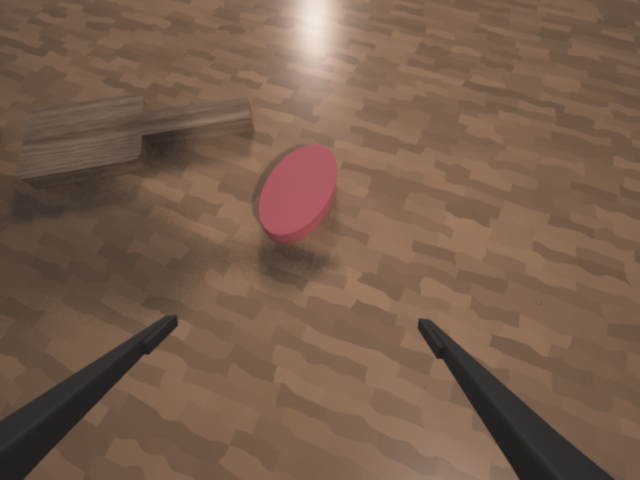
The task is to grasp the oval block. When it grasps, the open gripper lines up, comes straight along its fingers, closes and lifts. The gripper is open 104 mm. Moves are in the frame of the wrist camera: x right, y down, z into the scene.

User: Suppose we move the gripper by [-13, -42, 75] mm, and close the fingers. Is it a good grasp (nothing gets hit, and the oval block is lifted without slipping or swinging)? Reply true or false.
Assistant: false

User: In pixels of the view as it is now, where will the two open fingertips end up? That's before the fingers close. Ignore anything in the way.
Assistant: [214, 230] and [360, 231]

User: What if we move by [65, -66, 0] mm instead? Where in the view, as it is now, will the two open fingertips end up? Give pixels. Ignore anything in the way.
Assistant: [326, 167] and [567, 170]

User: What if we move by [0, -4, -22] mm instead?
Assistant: [146, 326] and [439, 331]

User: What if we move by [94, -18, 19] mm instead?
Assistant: [384, 272] and [591, 274]

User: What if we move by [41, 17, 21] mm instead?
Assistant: [279, 341] and [484, 344]

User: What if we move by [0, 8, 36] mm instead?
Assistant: [211, 314] and [394, 317]

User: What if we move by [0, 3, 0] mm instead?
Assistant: [178, 327] and [417, 330]
